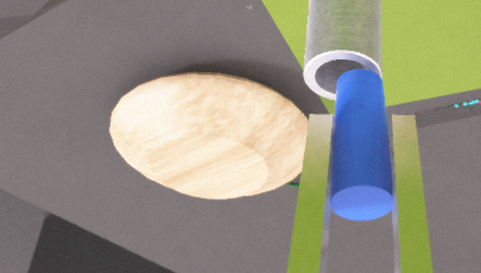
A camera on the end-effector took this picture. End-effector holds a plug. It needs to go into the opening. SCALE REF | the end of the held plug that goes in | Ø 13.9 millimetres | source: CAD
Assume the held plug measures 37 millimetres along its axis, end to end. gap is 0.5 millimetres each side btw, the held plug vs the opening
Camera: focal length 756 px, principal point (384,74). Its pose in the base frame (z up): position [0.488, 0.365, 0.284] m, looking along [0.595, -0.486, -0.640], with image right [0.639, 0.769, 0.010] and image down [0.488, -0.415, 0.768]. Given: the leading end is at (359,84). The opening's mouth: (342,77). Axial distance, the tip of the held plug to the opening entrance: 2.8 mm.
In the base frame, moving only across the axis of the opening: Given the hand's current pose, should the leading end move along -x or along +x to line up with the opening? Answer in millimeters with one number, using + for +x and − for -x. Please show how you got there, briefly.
Move right ≈ -4.6 mm, along [0.68, 0.74, 0.00]
Move farther from the camera ≈ 0.6 mm, along [0.74, -0.68, 0.00]
x: -4.6 × 0.68 + 0.6 × 0.74 = -2.7 mm
Answer: -2.7

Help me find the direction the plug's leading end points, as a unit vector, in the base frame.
[0.01, -0.05, -1.00]

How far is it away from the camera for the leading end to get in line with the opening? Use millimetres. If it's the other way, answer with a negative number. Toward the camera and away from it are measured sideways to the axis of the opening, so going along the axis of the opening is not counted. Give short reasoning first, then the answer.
Leading end at (359,84), opening at (342,77)
Gap along the axis ≈ 2.8 mm
Pushed straight in, it lands at (360,76)
Its miss has a component of 1.4 px closer to the camera
Scale that way ≈ 2.4 px/mm
Offset = 1.4 / 2.4 = 0.6 mm
Answer: +0.6

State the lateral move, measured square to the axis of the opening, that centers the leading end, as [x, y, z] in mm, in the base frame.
[-2.6, -3.8, 0.0]

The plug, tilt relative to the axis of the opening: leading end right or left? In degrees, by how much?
left, 1°

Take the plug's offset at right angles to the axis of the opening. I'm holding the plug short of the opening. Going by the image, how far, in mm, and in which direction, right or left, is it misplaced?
4.6 mm, right

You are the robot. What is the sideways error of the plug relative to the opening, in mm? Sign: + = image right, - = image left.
+4.6 mm

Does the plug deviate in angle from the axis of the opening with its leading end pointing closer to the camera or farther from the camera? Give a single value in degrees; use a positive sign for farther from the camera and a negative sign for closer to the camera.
+2

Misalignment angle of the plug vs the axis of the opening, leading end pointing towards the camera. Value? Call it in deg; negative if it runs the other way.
-2

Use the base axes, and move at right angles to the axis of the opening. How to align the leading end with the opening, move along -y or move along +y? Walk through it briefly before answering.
Move right ≈ -4.6 mm, along [0.68, 0.74, 0.00]
Move farther from the camera ≈ 0.6 mm, along [0.74, -0.68, 0.00]
y: -4.6 × 0.74 + 0.6 × -0.68 = -3.8 mm
Answer: -y

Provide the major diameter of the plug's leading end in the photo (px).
46 px

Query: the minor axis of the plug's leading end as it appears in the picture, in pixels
30 px

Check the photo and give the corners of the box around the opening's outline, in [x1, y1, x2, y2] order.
[314, 59, 370, 94]

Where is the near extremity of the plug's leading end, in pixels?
(360,69)

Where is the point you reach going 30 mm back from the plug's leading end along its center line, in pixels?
(361,179)

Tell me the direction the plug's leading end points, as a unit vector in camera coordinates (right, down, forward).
[-0.04, -0.74, 0.67]

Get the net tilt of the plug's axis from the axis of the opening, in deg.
3°
